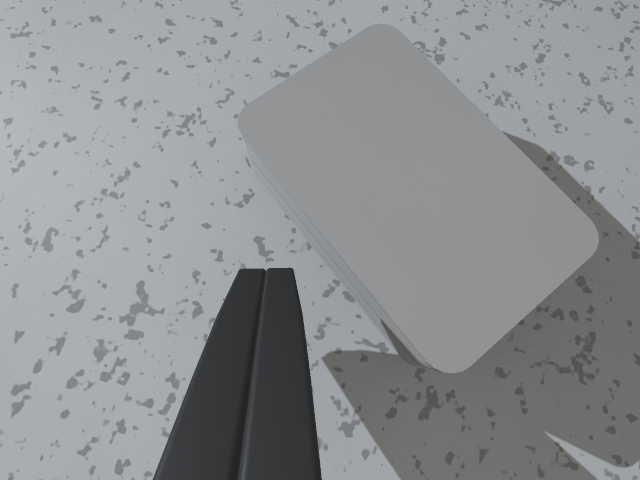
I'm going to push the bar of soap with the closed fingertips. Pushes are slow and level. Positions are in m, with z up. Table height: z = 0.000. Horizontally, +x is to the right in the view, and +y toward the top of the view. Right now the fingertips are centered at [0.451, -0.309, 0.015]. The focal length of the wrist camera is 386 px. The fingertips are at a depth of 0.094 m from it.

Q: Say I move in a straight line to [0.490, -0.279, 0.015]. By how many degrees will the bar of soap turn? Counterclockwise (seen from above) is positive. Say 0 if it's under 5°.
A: 0

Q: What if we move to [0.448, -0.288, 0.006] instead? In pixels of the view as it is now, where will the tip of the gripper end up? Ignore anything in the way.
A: [263, 220]

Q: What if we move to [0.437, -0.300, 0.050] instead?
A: [160, 201]
